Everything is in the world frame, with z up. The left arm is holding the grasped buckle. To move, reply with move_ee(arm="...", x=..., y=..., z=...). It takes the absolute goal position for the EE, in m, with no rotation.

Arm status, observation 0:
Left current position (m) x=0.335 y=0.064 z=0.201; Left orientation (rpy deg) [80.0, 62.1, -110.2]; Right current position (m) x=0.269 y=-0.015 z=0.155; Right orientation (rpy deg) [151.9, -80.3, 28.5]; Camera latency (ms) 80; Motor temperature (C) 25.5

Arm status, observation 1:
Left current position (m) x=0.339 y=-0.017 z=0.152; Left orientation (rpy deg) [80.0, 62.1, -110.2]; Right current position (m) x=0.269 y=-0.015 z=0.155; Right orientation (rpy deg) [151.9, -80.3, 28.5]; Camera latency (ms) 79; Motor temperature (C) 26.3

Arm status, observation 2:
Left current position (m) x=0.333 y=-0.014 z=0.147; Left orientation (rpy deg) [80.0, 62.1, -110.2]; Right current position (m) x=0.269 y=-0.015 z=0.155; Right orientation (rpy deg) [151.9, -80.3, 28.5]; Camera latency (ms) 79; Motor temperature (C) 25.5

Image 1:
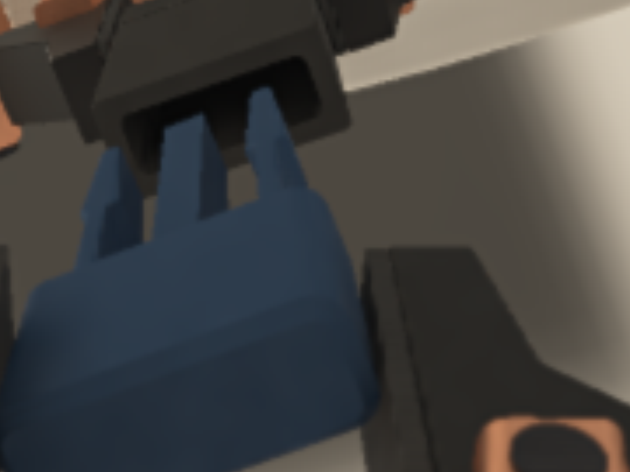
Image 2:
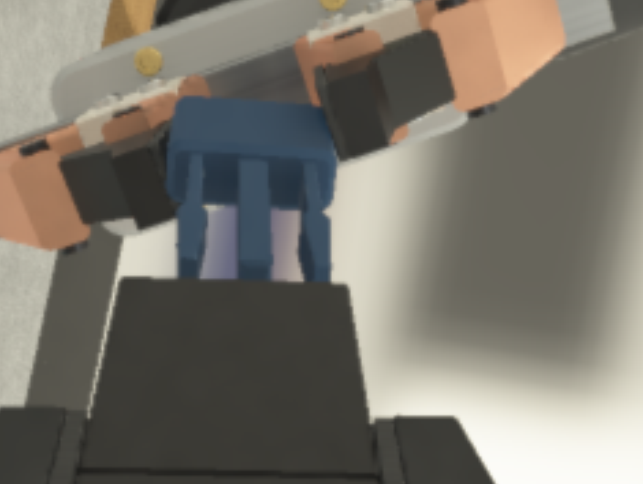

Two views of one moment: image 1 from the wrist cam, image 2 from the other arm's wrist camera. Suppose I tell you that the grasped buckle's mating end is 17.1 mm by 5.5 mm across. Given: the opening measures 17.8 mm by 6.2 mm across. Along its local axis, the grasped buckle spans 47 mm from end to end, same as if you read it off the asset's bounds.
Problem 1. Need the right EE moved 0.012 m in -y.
move_ee(arm="right", x=0.269, y=-0.027, z=0.155)
